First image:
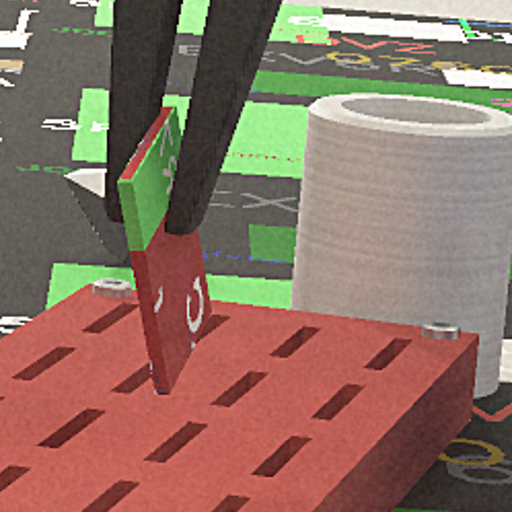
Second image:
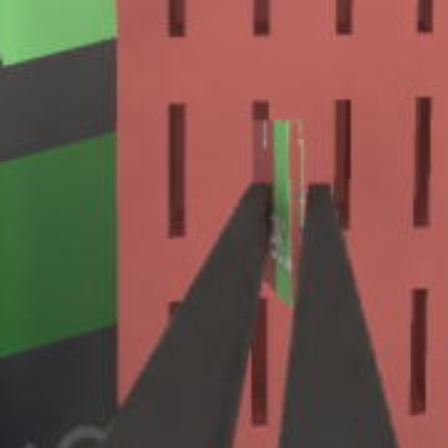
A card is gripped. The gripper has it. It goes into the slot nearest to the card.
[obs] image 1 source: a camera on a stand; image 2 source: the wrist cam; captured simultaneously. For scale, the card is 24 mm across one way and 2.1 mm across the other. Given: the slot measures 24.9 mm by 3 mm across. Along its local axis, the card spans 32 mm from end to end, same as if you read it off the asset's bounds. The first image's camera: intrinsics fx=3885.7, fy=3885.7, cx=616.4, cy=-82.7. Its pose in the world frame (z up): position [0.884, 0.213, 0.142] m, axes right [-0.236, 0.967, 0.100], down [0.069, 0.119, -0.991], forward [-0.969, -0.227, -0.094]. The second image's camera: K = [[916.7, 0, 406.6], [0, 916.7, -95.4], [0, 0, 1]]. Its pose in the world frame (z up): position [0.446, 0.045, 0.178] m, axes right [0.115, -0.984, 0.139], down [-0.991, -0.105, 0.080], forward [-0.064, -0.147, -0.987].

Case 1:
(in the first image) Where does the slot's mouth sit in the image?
(176, 441)
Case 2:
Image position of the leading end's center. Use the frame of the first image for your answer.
(184, 353)
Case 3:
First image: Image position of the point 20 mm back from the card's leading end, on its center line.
(161, 222)
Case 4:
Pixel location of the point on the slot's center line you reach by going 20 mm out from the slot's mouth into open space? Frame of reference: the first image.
(189, 299)
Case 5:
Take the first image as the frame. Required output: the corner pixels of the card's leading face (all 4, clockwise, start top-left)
(197, 313), (212, 312), (170, 395), (155, 395)
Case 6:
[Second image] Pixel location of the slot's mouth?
(260, 168)
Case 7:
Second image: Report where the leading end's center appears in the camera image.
(259, 193)
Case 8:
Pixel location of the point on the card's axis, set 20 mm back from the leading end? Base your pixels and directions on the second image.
(280, 204)
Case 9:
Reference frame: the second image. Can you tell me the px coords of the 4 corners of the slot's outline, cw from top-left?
(252, 101), (269, 100), (268, 234), (251, 234)
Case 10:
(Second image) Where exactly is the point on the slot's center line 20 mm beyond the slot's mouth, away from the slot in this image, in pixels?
(258, 213)
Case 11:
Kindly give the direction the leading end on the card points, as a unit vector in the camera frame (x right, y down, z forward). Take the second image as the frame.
[-0.31, 0.22, 0.93]
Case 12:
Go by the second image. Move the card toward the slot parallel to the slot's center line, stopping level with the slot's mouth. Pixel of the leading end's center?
(260, 166)
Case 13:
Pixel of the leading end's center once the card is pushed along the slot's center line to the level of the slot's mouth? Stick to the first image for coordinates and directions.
(176, 442)
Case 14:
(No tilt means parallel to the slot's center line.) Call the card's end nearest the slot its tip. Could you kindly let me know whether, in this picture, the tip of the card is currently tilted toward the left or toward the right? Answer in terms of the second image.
The tip is tilted toward the left.
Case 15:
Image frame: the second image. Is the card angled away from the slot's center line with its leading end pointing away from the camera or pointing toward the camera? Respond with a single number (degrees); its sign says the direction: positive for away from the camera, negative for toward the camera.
18
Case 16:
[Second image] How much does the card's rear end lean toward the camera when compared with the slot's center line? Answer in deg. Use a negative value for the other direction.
18
